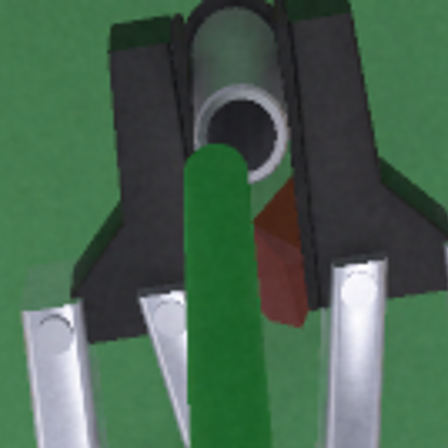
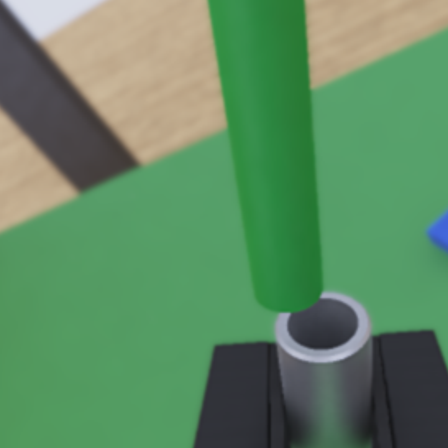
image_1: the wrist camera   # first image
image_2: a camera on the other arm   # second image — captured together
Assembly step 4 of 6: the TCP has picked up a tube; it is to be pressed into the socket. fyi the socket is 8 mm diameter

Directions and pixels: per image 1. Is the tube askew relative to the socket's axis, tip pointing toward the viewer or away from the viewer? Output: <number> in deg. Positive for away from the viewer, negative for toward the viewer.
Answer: 0
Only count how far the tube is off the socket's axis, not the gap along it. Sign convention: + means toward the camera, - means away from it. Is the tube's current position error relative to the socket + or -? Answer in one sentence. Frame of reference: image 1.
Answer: The error is -.
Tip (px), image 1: (216, 178)
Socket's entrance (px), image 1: (241, 137)
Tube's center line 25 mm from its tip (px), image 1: (221, 278)
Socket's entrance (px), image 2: (322, 323)
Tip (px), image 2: (288, 287)
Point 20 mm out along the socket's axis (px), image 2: (312, 169)
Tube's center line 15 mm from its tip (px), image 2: (274, 162)
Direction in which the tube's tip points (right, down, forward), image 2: [0.05, 0.62, 0.78]
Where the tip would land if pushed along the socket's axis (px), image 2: (293, 334)
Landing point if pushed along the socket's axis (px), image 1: (214, 153)
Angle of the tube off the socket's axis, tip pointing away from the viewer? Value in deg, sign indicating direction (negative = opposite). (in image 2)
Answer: 0
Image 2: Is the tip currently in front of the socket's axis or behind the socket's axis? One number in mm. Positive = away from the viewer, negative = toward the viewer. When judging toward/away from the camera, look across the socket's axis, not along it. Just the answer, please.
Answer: -1.2
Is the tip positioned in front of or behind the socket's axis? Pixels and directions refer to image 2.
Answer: In front
